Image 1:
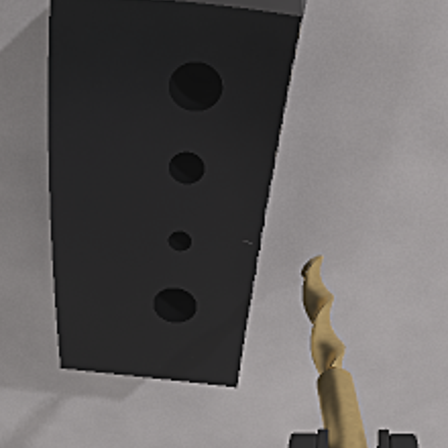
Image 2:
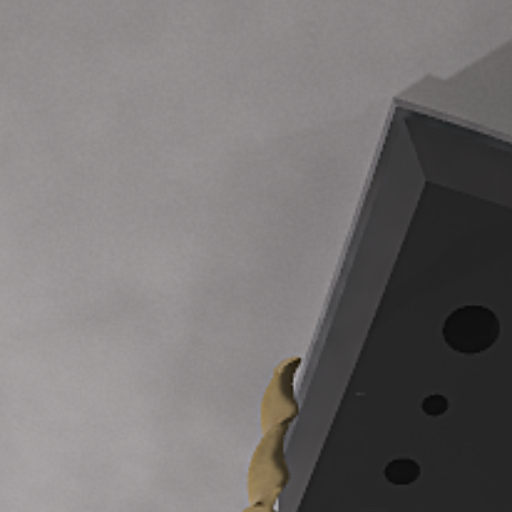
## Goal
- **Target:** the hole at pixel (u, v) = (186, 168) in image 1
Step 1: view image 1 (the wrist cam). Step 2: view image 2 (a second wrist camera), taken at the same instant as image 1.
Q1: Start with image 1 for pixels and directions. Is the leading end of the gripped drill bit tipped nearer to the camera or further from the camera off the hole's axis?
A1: further
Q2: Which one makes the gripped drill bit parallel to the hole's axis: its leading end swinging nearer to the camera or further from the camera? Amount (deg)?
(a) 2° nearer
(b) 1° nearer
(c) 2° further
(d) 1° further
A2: a
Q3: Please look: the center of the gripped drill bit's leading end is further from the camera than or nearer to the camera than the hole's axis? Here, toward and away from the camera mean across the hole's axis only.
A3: further
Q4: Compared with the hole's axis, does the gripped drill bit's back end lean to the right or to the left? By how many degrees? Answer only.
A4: right, 4°
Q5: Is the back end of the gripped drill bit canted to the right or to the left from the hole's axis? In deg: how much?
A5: right, 4°
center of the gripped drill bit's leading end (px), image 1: (312, 265)
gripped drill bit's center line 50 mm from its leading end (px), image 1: (338, 399)
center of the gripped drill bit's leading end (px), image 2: (287, 366)
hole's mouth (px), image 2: (402, 471)
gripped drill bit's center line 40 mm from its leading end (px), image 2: (264, 500)
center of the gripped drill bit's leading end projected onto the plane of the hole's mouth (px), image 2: (287, 362)
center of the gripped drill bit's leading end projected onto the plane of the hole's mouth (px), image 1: (311, 262)
